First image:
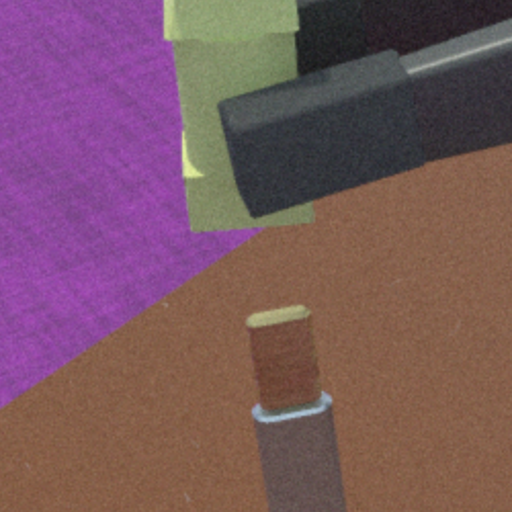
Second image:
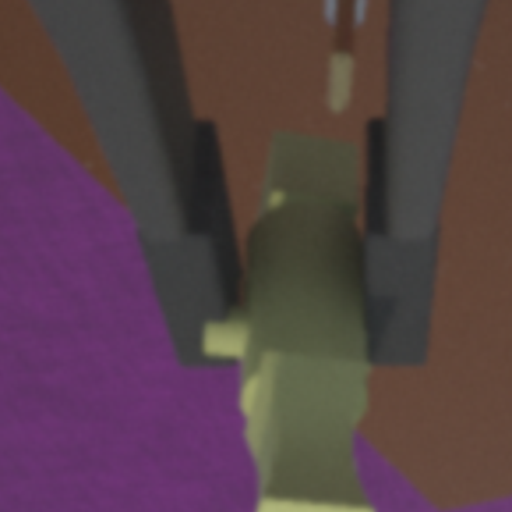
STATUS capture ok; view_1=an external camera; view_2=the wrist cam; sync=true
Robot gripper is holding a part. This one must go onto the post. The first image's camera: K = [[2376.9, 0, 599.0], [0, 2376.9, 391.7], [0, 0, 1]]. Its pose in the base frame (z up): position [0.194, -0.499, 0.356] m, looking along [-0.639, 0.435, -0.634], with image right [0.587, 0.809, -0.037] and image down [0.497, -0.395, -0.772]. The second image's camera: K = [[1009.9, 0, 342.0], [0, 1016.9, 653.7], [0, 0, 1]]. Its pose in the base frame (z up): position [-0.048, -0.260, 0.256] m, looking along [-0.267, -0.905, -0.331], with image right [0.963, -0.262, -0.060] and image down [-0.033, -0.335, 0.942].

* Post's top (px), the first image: [277, 312]
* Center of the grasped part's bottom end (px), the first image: [251, 205]
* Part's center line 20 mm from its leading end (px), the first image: [240, 101]
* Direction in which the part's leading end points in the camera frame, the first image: [-0.01, 0.73, 0.68]
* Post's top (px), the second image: [339, 88]
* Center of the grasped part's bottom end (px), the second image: [304, 189]
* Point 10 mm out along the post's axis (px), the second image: [335, 139]
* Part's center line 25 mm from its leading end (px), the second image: [304, 331]
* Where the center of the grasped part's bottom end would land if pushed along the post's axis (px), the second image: [313, 91]
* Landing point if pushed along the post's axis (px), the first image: [266, 300]
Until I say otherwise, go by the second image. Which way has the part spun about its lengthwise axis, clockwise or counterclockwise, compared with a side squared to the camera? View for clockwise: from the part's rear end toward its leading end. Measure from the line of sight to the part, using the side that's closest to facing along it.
Clockwise
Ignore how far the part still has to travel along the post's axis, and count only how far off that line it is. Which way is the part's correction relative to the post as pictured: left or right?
Right
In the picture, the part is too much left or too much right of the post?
Too much left
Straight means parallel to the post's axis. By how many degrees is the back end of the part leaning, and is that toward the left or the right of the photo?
4°, toward the right.
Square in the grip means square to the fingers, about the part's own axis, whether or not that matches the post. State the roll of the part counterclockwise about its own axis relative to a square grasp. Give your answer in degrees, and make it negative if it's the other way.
-14
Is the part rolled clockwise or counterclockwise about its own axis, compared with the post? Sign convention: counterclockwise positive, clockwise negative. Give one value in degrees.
-7
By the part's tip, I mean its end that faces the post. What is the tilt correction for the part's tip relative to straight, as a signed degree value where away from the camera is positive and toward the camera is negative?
-2°
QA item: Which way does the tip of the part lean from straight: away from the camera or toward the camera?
The tip leans 2° away from the camera.
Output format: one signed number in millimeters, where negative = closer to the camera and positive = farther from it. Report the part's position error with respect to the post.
1.2
